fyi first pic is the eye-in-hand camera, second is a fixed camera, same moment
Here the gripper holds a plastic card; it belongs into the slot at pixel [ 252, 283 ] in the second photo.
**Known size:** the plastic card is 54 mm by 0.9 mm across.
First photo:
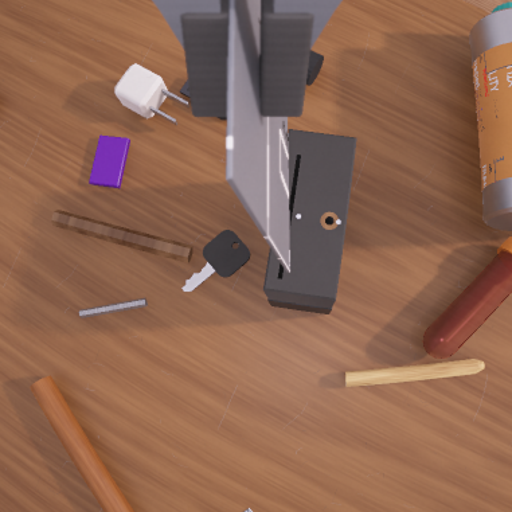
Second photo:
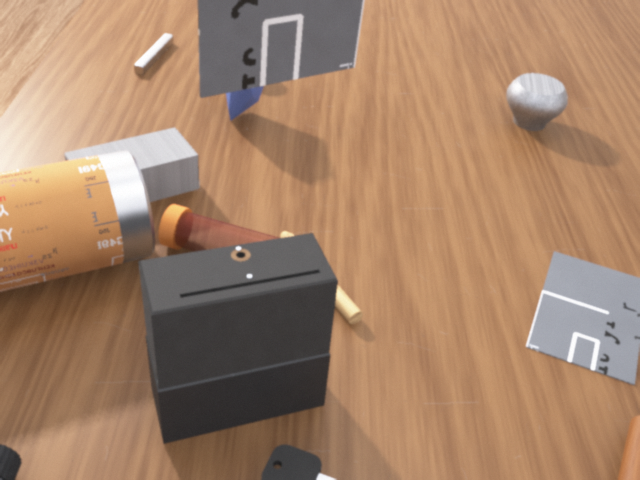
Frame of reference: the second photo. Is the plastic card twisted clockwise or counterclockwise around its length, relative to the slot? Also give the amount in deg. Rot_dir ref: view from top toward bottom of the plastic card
Counterclockwise, 9°

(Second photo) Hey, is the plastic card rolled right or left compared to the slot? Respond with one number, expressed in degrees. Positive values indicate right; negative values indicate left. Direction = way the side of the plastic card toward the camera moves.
9

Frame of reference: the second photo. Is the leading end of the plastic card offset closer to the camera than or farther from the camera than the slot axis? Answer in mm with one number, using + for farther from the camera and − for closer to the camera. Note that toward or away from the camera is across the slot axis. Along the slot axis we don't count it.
5

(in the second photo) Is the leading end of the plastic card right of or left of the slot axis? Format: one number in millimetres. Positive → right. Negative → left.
8

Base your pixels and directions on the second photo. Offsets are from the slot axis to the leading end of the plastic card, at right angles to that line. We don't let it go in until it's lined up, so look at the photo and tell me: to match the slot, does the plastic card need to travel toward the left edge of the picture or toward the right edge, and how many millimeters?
Toward the left edge, 8 mm

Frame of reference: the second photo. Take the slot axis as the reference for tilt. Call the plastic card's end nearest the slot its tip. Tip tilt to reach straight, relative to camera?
4° toward the camera.

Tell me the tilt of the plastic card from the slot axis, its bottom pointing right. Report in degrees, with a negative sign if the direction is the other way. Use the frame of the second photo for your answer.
-1

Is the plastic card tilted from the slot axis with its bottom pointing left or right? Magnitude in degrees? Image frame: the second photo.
Left, 1°
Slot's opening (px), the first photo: (289, 215)
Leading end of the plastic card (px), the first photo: (287, 179)
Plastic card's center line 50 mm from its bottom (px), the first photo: (263, 108)
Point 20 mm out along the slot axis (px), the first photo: (288, 203)
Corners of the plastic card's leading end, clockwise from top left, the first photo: (284, 99), (287, 99), (290, 267), (286, 267)
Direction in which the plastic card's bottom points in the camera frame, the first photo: [0.16, 0.28, 0.95]
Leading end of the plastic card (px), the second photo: (280, 81)
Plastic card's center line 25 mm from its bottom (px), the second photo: (285, 7)
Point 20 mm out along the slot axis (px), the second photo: (252, 243)
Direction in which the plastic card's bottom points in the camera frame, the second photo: [-0.09, 0.72, 0.69]
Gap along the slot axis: 83 mm
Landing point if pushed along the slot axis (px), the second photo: (272, 275)
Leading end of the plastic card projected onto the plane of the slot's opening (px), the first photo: (292, 236)
